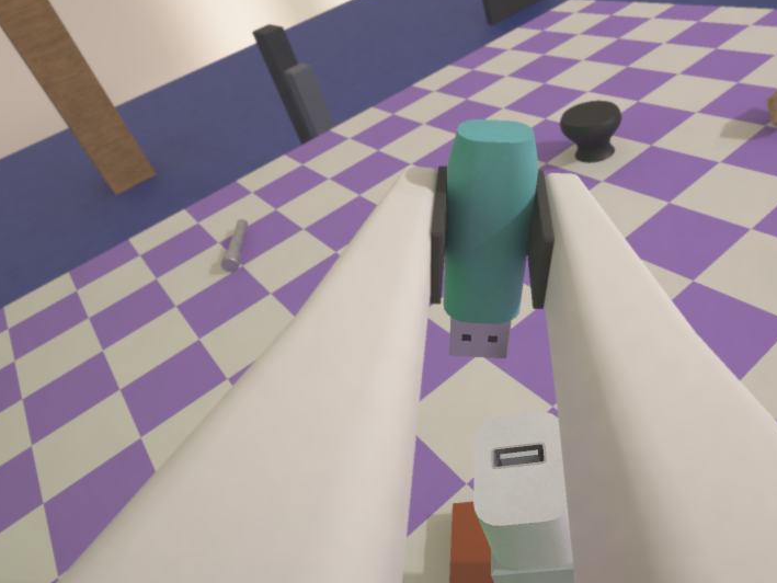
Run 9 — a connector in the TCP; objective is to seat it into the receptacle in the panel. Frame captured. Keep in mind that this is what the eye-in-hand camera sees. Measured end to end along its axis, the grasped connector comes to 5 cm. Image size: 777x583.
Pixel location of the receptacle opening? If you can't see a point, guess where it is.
[518, 455]
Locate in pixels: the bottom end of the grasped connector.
[478, 350]
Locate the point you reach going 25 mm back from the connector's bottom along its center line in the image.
[485, 255]
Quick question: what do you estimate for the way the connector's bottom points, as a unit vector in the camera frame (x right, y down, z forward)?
[-0.03, 0.80, 0.61]
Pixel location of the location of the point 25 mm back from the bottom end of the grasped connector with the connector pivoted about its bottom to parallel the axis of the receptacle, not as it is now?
[447, 257]
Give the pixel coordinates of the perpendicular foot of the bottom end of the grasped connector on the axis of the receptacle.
[483, 344]
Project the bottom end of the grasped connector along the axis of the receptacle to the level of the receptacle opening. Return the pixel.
[514, 461]
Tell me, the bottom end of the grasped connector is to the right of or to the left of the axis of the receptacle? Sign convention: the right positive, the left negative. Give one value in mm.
-1
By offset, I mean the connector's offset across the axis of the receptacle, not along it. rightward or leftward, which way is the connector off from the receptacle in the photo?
leftward
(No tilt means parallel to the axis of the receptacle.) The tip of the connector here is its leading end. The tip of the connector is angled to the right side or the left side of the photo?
It is angled to the left side.
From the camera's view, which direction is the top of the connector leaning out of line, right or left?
Right
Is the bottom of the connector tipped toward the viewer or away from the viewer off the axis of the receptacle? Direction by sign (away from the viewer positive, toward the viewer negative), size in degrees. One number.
4
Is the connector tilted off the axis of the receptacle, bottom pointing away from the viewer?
Yes
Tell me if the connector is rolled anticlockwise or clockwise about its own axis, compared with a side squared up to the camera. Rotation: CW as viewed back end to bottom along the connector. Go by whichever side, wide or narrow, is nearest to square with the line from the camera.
Anticlockwise
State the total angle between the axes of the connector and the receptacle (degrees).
16
